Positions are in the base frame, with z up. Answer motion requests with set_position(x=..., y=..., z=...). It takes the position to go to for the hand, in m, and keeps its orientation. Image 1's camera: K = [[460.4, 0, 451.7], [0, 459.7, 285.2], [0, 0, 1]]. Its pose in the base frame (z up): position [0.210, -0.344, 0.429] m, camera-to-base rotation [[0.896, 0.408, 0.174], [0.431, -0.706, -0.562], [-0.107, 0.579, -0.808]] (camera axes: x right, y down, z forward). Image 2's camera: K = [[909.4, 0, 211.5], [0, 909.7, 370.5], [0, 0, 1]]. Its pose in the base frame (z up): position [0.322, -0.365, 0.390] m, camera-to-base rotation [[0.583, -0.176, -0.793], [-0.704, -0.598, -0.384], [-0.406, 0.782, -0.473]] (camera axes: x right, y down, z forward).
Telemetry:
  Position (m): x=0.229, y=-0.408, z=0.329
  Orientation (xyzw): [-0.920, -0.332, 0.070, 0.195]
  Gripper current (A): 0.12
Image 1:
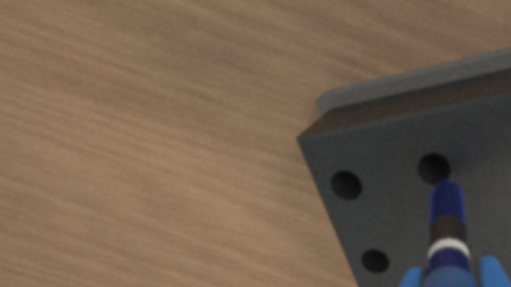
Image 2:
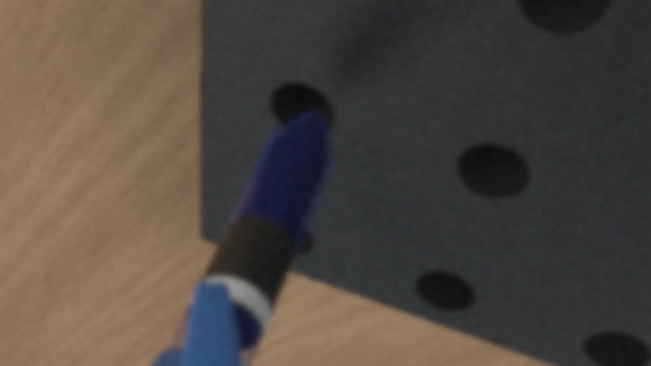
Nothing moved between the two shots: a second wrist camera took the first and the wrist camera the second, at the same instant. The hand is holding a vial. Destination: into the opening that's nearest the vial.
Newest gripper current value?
0.12 A
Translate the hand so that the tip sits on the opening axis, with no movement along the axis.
set_position(x=0.223, y=-0.408, z=0.329)
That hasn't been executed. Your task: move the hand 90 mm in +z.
set_position(x=0.229, y=-0.408, z=0.419)
